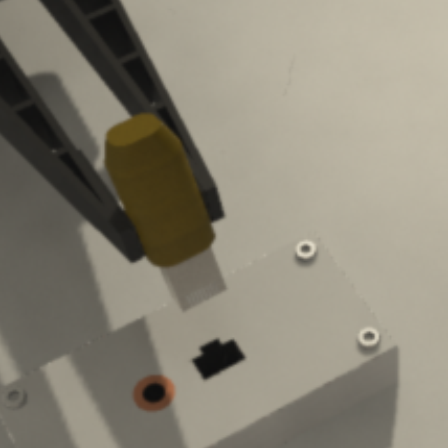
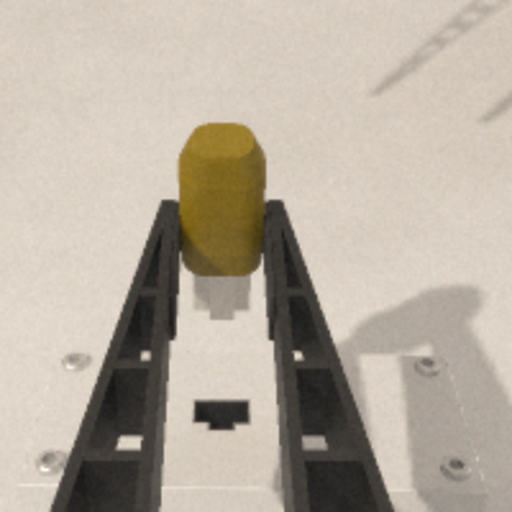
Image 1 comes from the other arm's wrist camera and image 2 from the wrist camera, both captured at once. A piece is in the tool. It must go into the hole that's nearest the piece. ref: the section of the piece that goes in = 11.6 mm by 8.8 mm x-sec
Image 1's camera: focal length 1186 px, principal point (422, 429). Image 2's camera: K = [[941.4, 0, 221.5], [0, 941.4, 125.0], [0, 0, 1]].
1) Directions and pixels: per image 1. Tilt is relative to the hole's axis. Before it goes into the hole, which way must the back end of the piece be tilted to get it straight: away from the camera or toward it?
The back end must be tilted 17° toward the camera.
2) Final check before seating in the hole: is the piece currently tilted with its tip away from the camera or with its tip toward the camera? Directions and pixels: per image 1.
It is tilted with its tip 17° toward the camera.
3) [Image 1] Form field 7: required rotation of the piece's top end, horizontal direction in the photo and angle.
Right, 5°
